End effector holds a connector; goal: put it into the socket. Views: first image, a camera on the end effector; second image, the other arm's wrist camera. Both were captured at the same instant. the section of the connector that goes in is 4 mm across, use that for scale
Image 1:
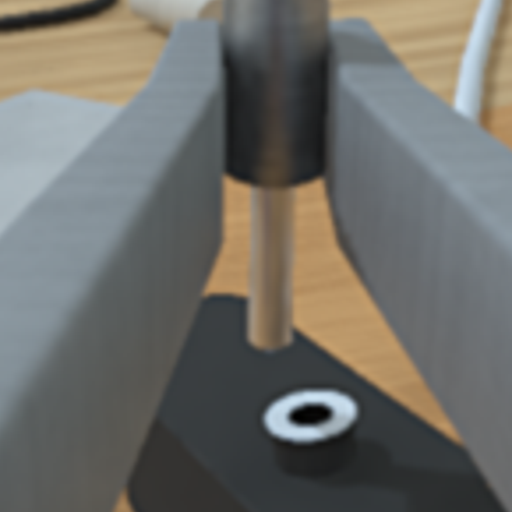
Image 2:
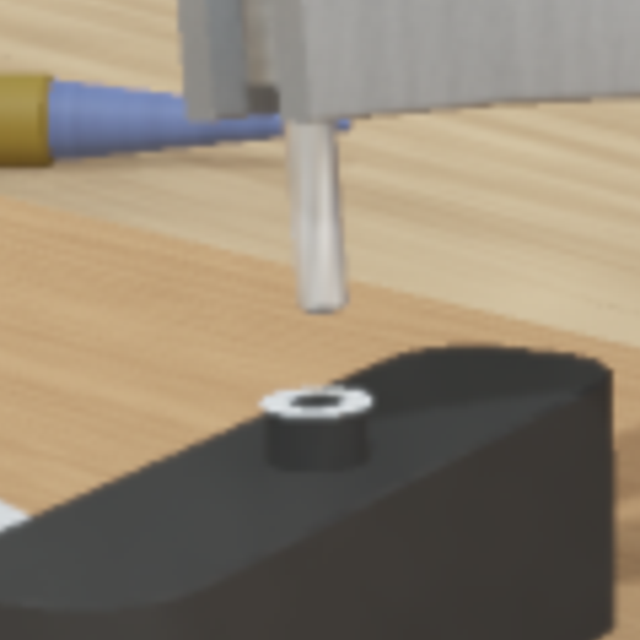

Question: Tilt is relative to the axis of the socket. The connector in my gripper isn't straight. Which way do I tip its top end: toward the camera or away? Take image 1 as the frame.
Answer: Away from the camera.
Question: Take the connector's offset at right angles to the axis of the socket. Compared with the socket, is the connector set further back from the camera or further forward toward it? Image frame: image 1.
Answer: Further back
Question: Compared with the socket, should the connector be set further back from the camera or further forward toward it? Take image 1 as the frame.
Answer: Further forward
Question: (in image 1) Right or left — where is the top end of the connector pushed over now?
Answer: It is pushed over to the right.
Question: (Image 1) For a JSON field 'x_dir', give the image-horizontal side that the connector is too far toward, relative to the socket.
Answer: left
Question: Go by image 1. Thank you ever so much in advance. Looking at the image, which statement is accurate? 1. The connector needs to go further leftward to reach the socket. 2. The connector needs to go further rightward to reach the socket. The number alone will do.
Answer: 2
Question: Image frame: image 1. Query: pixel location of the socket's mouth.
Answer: [310, 415]
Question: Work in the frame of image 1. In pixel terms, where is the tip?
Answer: [270, 343]
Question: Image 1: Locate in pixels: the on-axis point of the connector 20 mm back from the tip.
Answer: [274, 146]
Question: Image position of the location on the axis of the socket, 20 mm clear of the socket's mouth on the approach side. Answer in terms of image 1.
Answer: [287, 227]
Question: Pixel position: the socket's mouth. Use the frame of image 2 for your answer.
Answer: [316, 402]
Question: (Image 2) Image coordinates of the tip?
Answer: [323, 312]
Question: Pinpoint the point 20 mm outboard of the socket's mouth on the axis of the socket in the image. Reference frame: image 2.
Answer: [308, 150]
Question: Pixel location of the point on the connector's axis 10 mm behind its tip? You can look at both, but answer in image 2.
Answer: [314, 183]
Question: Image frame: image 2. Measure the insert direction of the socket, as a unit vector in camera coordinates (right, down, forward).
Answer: [-0.02, 0.97, 0.25]
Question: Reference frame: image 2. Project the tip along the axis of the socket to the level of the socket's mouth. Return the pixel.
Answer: [326, 411]
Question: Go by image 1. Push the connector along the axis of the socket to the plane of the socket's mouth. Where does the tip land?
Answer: [279, 413]
